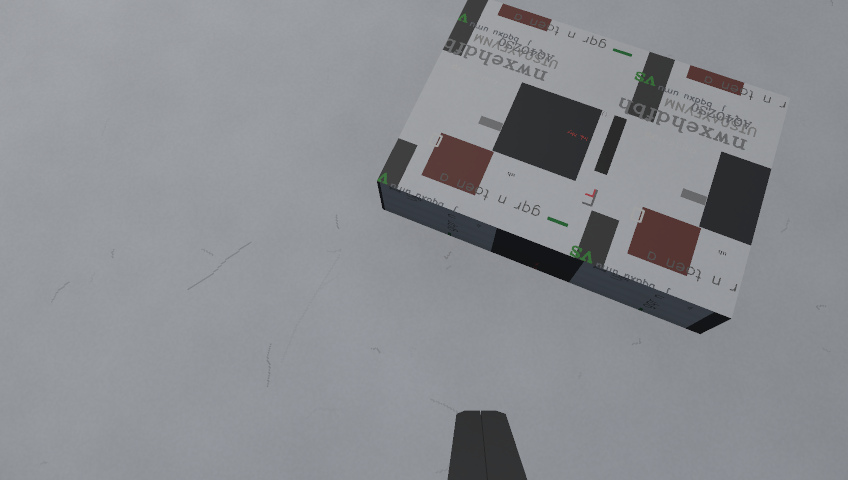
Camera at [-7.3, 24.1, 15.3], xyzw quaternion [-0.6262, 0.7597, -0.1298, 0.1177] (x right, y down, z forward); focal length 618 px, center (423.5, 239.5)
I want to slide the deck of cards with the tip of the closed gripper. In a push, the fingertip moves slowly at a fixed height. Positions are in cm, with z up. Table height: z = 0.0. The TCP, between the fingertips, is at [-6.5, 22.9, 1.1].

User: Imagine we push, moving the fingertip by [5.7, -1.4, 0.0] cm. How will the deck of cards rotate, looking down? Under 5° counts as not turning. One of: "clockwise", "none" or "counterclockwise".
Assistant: clockwise

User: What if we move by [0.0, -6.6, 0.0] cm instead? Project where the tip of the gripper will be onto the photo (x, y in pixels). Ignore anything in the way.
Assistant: [766, 362]
